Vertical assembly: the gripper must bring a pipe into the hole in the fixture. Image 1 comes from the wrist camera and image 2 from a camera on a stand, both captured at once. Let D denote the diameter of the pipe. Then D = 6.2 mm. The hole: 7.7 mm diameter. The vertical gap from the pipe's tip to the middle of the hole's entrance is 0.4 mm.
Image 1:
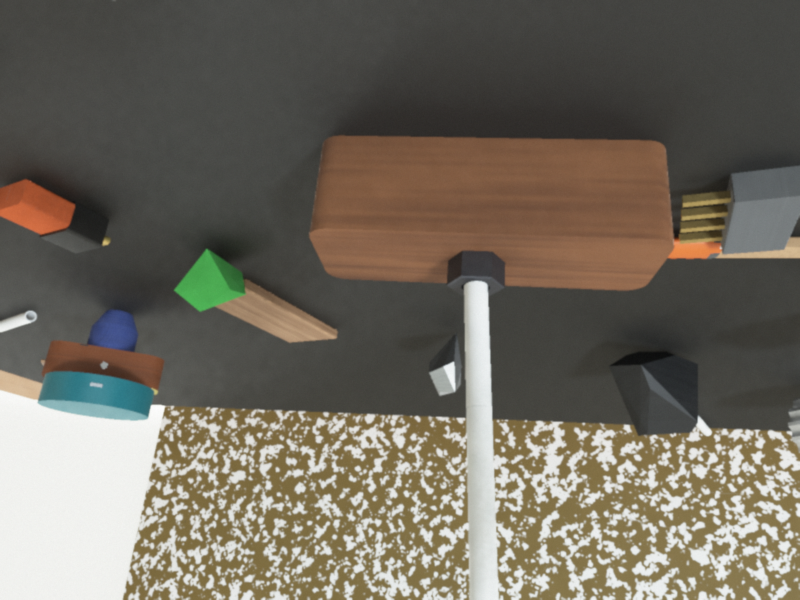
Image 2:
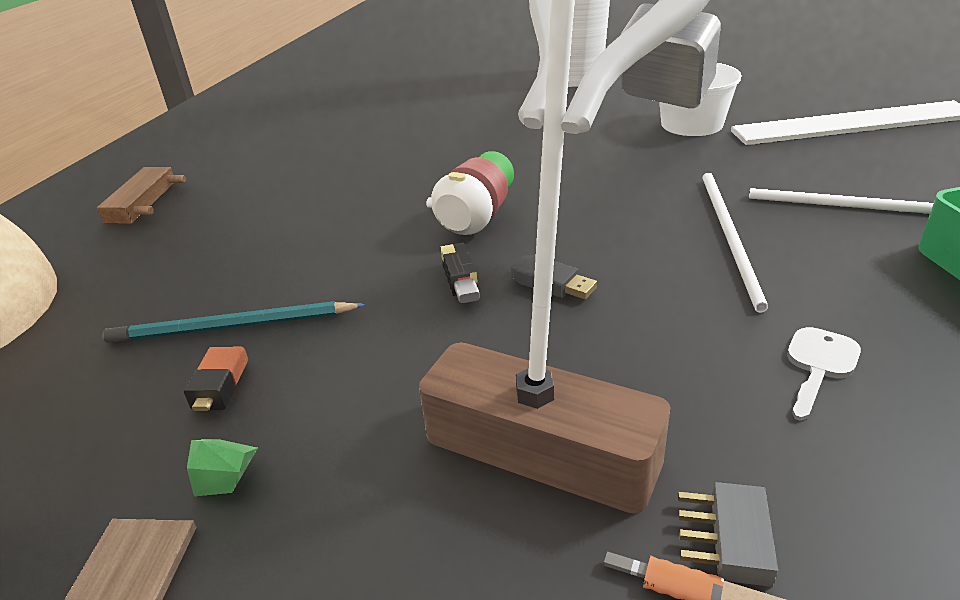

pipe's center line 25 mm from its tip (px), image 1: [478, 377]
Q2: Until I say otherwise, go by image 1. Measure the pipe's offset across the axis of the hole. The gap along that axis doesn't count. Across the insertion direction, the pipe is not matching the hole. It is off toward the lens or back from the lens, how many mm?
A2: Toward the lens, 1.8 mm.
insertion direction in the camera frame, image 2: [0.07, 0.81, 0.59]
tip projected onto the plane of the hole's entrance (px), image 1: [475, 284]
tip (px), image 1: [475, 286]
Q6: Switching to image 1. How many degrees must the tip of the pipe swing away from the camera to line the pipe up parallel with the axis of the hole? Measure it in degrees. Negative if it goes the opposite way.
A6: -3
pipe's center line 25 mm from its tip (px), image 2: [540, 321]
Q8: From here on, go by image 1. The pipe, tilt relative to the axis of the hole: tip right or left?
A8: left
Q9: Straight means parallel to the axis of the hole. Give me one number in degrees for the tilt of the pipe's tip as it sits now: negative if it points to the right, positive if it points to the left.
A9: +3°
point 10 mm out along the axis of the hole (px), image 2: [534, 358]
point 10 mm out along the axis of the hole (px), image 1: [474, 322]
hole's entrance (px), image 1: [475, 287]
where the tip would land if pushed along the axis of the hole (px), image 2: [536, 376]
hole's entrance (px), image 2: [534, 379]
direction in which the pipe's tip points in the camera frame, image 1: [0.03, -0.91, 0.41]
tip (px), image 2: [536, 375]
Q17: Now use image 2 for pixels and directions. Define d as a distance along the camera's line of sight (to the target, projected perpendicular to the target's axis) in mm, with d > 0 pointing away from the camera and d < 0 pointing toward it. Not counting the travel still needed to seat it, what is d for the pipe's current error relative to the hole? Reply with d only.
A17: 1.6
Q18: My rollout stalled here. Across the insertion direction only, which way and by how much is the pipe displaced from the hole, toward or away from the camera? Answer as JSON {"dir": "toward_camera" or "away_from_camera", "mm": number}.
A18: {"dir": "away_from_camera", "mm": 1.6}
